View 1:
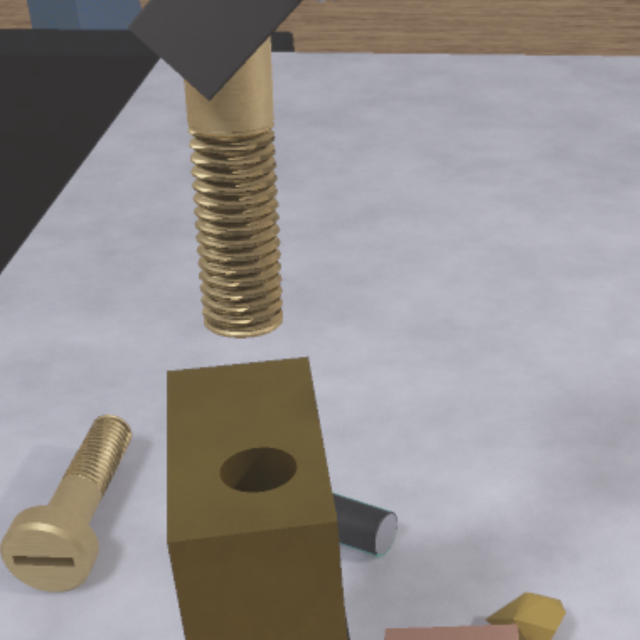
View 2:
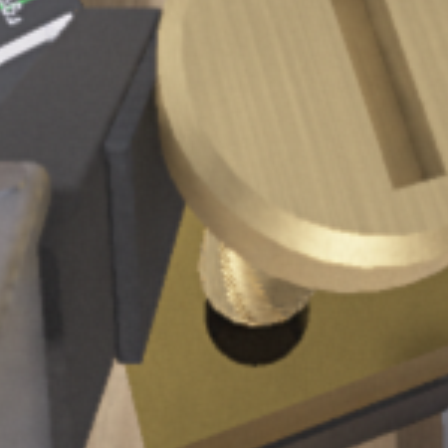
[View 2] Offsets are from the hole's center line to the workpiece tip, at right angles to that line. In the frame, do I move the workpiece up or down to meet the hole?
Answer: up

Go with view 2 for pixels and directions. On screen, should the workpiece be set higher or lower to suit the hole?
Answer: higher

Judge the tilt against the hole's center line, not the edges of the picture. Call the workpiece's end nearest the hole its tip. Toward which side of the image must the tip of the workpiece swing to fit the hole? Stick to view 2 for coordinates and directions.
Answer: Right

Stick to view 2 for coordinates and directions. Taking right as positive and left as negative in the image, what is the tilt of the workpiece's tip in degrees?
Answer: -6°

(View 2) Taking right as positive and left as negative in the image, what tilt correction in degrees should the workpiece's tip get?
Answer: 6°
